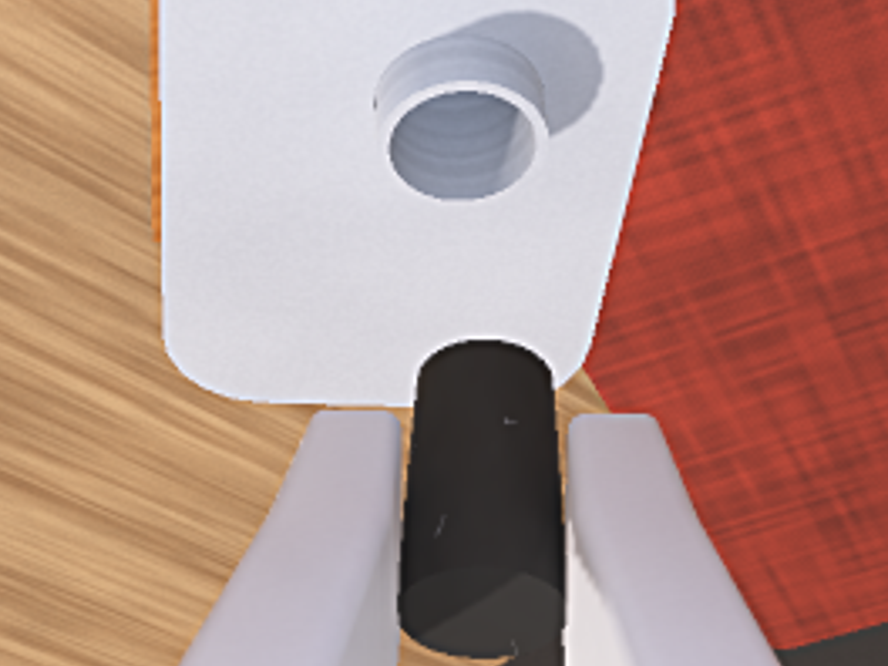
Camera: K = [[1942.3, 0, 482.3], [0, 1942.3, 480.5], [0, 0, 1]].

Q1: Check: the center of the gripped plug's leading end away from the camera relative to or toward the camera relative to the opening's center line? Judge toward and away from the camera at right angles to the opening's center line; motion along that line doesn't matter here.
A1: away
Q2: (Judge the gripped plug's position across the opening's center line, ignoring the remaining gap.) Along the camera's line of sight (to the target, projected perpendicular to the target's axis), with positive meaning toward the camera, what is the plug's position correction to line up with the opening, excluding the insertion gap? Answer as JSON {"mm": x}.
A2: {"mm": 8}
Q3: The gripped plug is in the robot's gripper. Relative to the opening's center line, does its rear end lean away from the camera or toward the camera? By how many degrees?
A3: away, 1°
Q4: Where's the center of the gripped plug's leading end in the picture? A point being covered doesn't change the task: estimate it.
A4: (485, 382)
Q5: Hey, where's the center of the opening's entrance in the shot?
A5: (462, 147)
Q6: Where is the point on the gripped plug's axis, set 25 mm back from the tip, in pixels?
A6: (482, 596)
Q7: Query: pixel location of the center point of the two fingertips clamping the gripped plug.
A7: (483, 520)
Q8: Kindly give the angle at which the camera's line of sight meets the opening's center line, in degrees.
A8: 43°
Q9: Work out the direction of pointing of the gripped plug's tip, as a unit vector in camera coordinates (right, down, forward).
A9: [0.01, -0.81, 0.58]
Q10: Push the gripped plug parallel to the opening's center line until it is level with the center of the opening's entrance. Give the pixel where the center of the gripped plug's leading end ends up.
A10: (469, 201)
